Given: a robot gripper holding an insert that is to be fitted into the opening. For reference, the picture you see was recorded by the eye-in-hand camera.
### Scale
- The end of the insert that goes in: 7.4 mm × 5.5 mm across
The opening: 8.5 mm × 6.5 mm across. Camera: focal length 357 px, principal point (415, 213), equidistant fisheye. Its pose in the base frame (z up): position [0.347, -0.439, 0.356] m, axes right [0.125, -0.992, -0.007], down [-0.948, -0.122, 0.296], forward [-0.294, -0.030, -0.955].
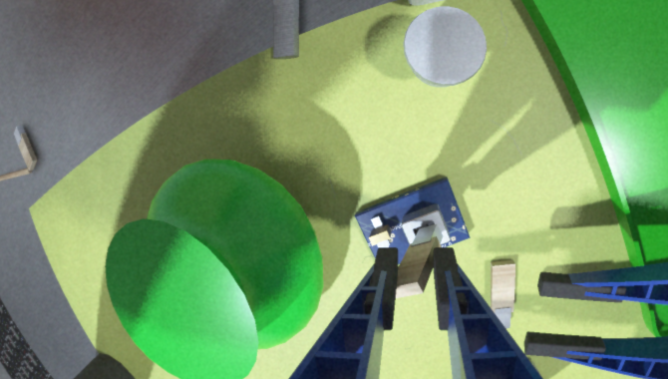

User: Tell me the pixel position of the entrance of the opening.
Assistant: (426, 232)
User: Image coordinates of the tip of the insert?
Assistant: (431, 232)
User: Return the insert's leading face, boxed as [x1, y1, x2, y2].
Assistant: [419, 223, 443, 240]
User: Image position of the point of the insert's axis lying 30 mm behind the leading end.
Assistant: (408, 283)
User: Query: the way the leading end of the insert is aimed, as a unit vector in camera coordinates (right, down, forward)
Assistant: [0.27, -0.47, 0.84]
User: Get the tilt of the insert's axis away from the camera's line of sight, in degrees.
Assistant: 34 deg
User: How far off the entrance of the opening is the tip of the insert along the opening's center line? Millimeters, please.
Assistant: 1.5 mm
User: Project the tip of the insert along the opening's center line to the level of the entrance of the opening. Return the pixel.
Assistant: (431, 230)
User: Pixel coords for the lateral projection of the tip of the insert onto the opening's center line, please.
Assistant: (426, 234)
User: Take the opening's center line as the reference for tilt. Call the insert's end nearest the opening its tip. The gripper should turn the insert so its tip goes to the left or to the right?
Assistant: So the tip goes to the left.
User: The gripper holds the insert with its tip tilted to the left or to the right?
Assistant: The tip is tilted to the right.
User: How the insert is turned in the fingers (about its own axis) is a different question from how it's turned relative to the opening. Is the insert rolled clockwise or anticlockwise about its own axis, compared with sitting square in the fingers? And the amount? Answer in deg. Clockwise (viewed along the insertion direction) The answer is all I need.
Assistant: anticlockwise, 26 deg
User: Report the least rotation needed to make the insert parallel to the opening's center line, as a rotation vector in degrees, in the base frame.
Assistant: [14, 14, 0]
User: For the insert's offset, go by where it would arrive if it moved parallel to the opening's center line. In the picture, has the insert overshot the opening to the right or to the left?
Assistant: It has overshot to the right.
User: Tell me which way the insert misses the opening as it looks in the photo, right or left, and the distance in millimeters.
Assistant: Right, 2.0 millimeters
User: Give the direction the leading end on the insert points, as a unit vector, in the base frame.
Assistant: [0.23, -0.23, -0.94]
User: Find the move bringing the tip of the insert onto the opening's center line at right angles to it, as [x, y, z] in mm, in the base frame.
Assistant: [-1.1, 1.8, 0.0]
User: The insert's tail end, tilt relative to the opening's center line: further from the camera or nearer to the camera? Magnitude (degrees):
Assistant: further, 11 deg
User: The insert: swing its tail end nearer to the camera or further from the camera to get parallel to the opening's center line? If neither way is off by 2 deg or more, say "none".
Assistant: nearer
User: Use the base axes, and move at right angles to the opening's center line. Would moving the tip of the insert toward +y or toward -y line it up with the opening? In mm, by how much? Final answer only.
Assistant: +y, 1.8 mm
